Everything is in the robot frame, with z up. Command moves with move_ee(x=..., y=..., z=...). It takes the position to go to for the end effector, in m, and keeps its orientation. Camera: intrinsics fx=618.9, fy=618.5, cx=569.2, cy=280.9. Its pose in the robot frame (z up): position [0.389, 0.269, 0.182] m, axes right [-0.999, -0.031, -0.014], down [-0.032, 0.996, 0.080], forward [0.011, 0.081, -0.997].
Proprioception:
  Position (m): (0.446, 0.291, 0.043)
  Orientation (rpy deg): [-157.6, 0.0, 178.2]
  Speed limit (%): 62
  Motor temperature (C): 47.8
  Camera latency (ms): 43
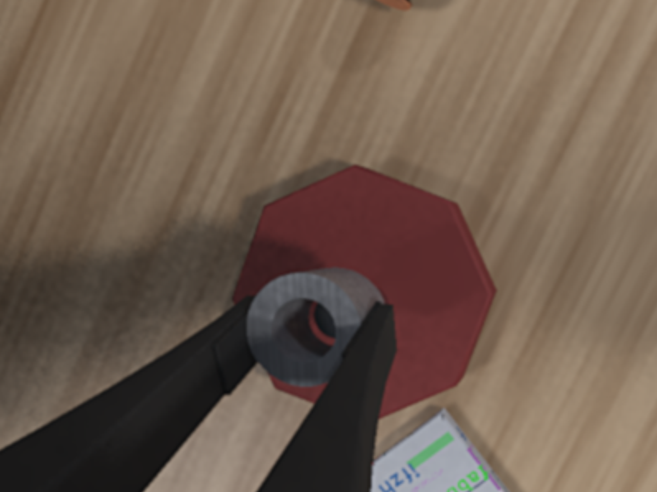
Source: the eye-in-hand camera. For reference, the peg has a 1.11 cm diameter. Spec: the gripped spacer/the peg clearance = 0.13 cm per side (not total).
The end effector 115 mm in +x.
move_ee(x=0.561, y=0.291, z=0.043)

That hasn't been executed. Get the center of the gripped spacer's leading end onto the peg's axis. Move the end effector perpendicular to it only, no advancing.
move_ee(x=0.446, y=0.291, z=0.043)
